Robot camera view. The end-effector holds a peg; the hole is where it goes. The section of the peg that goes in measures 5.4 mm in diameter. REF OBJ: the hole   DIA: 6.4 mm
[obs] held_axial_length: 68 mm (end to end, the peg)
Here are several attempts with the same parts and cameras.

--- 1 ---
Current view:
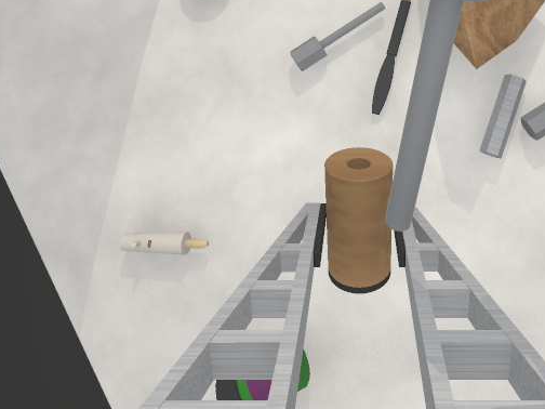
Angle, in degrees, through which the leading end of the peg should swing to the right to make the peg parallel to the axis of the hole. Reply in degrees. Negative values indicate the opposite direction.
9

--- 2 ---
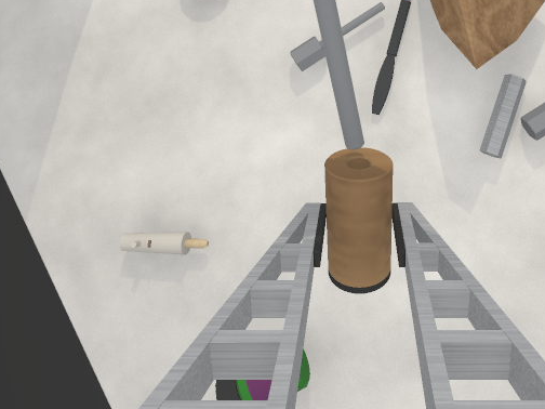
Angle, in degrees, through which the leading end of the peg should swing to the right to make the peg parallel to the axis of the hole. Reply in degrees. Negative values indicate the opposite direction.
-10

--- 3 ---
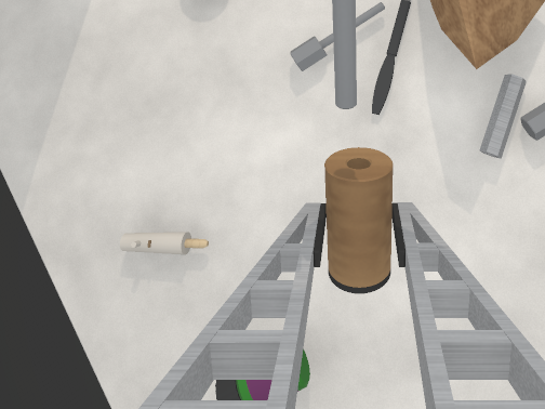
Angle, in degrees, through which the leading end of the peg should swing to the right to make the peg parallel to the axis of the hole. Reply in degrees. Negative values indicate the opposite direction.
0

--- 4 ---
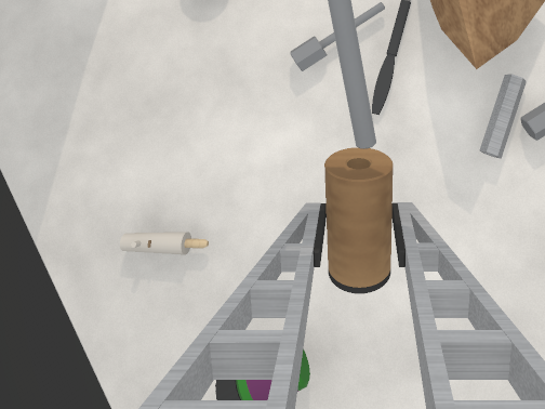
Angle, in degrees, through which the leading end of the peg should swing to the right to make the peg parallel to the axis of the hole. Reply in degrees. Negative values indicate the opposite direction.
-10

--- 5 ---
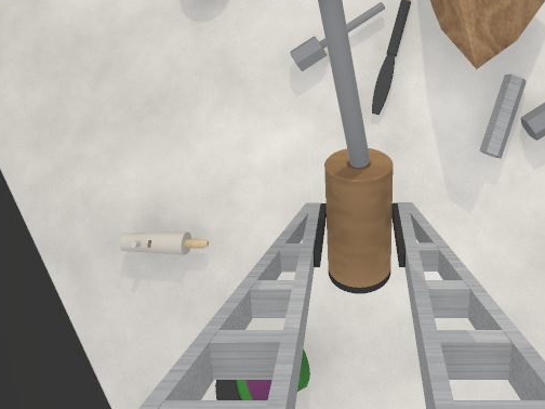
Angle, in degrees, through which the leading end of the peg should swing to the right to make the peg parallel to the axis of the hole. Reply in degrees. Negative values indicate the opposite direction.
-8

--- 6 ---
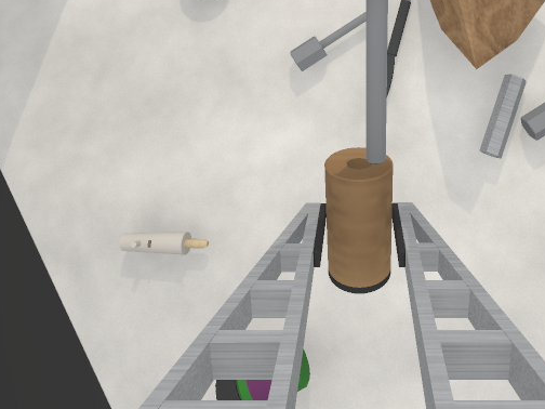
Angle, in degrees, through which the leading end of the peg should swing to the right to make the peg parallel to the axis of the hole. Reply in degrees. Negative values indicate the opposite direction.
0

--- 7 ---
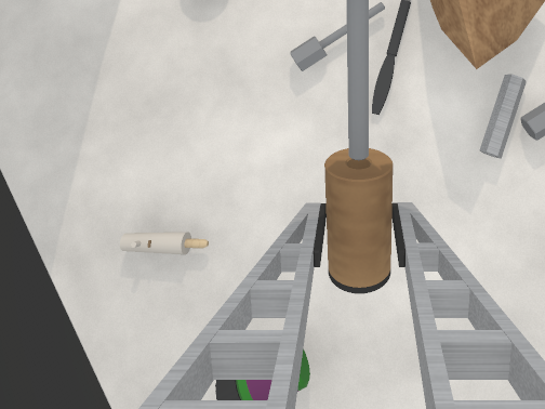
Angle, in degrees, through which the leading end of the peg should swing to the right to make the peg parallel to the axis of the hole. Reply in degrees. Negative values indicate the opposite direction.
0

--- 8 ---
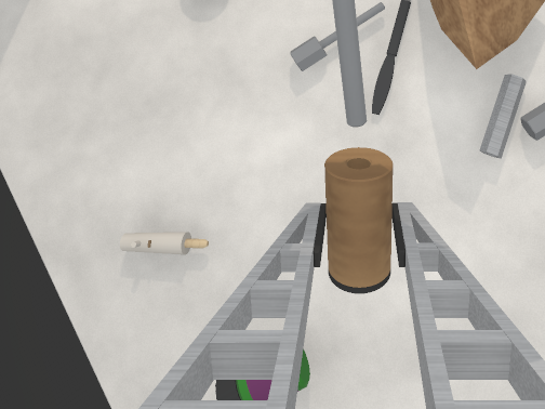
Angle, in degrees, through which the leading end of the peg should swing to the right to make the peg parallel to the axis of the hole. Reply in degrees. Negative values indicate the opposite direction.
-5
